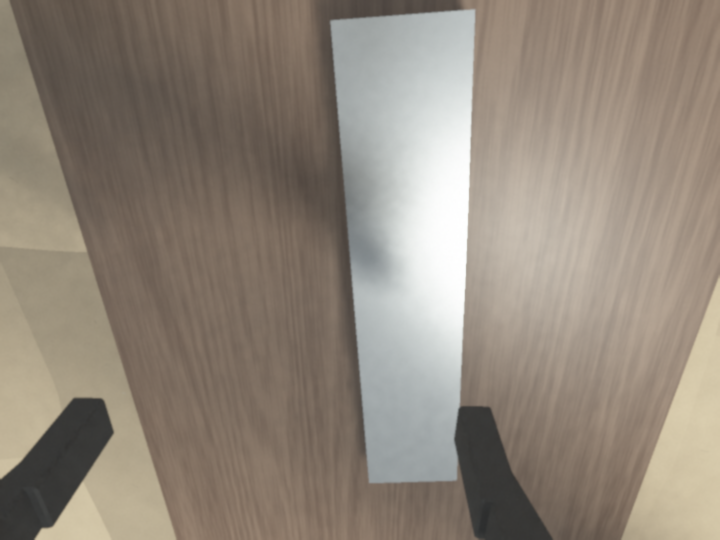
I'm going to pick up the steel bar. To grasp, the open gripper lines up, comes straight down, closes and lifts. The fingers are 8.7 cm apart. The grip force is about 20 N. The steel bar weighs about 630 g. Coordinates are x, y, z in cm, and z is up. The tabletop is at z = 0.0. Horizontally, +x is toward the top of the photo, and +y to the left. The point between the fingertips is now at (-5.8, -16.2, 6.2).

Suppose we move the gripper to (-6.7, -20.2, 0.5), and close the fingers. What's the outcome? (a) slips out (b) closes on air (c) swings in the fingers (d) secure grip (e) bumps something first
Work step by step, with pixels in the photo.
Open fingertips: (300, 321) and (535, 326)
Their height above the table: 0.5 cm
Way in: clear.
The fingers overlap it by 0.8 cm from their tips.
Width at the pads: 3.8 cm
Once gripped, the pads press on it about 5° from head-on.
Weight: about 630 g
Center of mass: (407, 297), 1.3 cm horizontally from the middle of where it's gripped
The pads can hold that.
Answer: d

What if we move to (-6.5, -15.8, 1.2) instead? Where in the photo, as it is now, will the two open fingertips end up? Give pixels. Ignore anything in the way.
(173, 325) and (417, 330)

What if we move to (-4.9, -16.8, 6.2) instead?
(123, 388) and (481, 396)

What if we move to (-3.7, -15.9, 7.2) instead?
(45, 374) and (456, 383)

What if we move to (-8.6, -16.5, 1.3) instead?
(202, 375) and (434, 380)

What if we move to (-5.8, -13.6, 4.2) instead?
(52, 365) and (351, 372)
